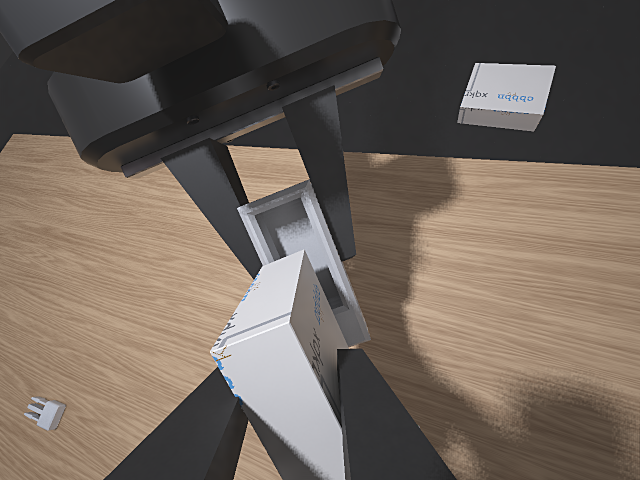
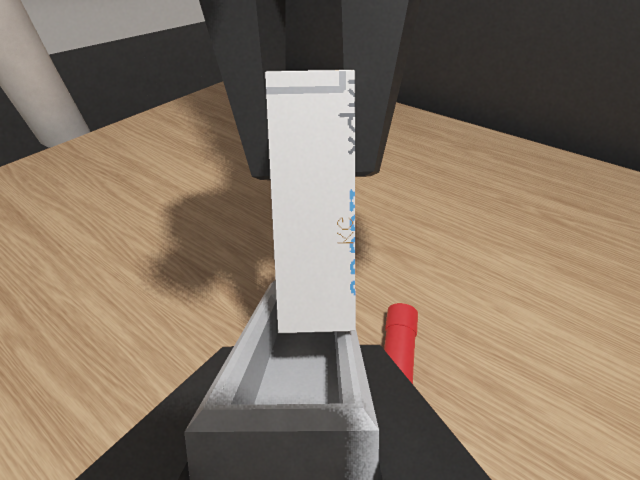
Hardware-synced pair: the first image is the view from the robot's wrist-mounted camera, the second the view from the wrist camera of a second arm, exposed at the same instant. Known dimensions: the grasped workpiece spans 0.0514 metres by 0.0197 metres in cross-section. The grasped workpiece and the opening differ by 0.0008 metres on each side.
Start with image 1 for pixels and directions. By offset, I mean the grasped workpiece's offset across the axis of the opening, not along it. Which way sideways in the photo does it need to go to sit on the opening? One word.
left
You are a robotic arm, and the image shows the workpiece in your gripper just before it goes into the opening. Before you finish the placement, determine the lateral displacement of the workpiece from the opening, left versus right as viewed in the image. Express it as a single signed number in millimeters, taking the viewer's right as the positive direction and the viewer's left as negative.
+6.0 mm
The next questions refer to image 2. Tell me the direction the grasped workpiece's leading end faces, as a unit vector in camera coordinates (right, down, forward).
[0.02, 0.99, 0.17]
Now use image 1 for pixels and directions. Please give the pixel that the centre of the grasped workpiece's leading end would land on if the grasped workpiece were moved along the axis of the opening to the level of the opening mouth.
[307, 306]
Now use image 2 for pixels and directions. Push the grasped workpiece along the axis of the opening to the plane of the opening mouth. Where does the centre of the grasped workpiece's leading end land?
[316, 302]
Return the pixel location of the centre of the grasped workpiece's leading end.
[316, 296]
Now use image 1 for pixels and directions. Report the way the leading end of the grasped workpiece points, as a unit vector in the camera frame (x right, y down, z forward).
[0.00, -0.23, 0.97]
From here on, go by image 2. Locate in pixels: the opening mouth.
[298, 329]
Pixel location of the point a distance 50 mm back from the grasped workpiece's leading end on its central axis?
[312, 145]
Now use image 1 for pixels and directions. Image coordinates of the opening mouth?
[300, 263]
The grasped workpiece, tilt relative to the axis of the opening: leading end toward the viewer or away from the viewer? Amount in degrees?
0.0°
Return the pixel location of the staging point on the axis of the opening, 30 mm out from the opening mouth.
[294, 290]
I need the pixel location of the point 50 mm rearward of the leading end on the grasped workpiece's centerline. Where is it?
[299, 389]
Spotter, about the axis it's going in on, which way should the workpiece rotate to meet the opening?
Clockwise
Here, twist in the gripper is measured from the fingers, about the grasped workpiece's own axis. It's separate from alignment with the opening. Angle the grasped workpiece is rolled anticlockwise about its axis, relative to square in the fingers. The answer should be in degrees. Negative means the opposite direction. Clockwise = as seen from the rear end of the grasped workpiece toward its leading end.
21.6
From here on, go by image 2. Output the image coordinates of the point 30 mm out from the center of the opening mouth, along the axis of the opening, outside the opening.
[294, 221]
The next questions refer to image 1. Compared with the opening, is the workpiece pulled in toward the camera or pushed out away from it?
Pushed out
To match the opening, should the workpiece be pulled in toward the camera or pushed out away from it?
Pulled in
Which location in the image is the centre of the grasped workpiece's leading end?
[307, 308]
